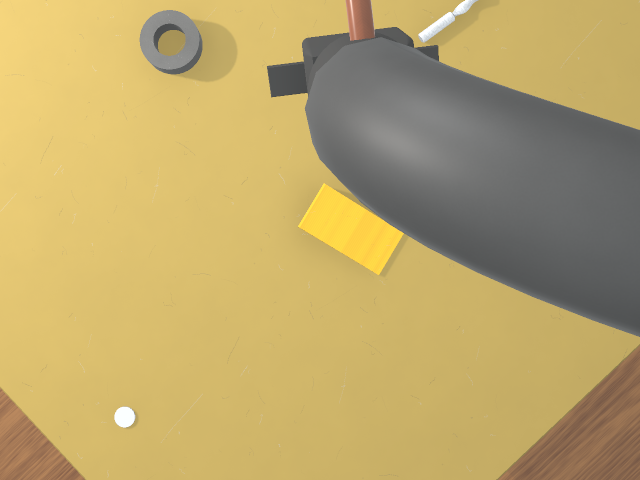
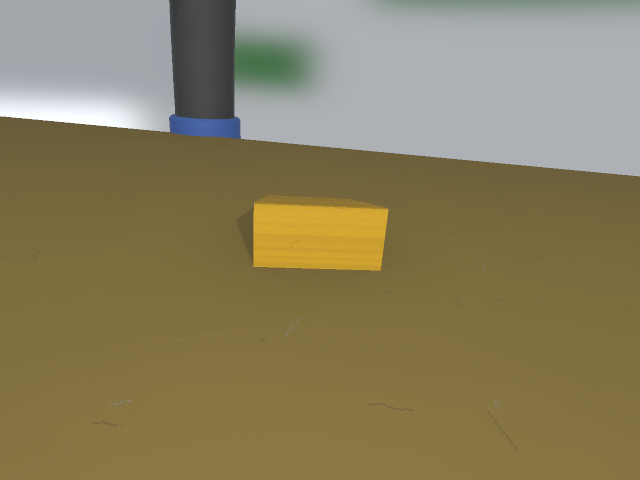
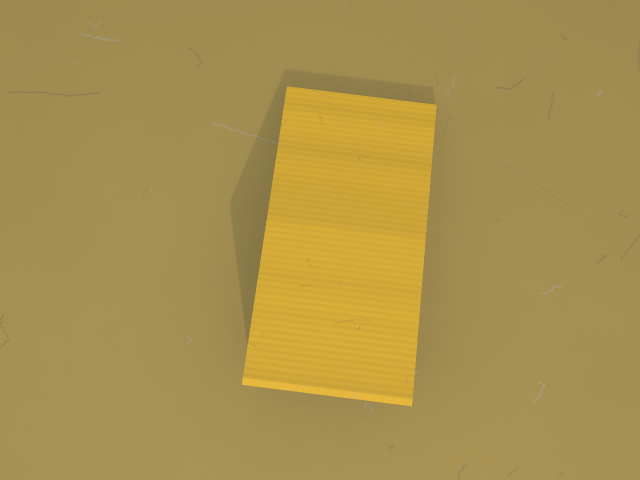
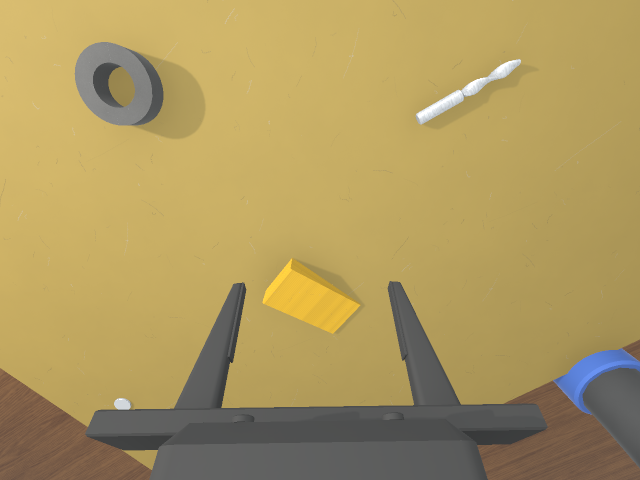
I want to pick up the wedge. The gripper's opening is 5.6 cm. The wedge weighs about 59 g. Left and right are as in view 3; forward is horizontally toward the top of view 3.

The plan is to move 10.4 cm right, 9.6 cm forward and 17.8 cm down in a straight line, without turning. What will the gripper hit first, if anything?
The wedge
